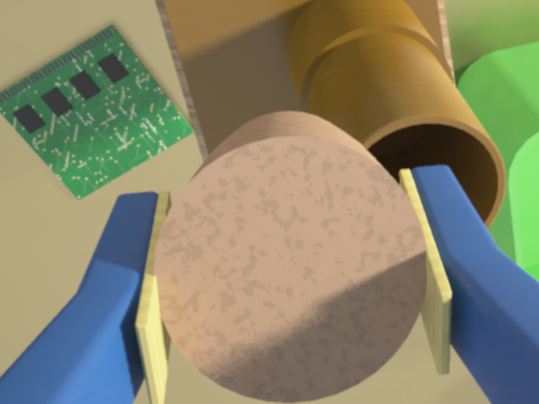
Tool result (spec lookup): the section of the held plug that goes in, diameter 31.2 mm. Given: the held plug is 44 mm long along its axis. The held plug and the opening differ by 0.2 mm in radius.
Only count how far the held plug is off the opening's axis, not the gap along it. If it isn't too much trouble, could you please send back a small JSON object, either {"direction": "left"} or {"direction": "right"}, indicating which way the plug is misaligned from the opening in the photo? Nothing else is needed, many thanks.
{"direction": "left"}
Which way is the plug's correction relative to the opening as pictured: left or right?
Right
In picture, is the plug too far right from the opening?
No
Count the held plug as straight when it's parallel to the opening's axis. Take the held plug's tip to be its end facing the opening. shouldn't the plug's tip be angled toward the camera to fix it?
yes
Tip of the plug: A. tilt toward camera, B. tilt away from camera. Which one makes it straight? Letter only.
A
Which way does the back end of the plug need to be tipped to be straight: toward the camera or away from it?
The back end needs to be tipped away from the camera.
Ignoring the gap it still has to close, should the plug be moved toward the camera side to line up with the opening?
No
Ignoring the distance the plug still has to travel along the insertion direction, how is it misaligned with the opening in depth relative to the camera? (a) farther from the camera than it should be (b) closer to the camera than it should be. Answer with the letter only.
b
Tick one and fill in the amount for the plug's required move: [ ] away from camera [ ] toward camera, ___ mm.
Away from camera, 18 mm
